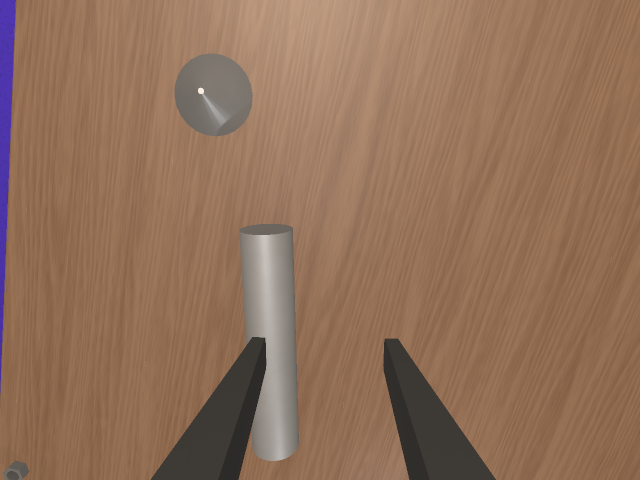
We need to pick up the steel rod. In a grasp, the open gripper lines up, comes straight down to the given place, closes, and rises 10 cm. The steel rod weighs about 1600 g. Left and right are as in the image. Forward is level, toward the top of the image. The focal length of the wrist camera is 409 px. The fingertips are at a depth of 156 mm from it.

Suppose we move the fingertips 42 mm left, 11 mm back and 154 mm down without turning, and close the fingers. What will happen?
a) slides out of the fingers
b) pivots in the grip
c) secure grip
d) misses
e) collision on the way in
b

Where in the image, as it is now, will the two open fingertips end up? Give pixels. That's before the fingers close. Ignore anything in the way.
(240, 261) and (299, 262)

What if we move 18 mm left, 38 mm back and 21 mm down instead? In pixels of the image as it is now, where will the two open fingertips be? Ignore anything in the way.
(236, 403) and (334, 404)

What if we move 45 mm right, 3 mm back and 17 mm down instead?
(378, 337) and (484, 338)

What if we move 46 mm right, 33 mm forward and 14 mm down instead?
(383, 259) and (497, 260)

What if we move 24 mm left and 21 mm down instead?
(217, 326) and (321, 327)

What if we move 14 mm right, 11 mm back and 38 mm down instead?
(306, 333) and (401, 334)

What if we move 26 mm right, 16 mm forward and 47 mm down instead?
(333, 273) and (426, 273)

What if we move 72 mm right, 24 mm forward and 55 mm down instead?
(424, 252) and (515, 253)

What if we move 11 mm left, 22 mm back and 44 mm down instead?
(258, 346) and (348, 347)
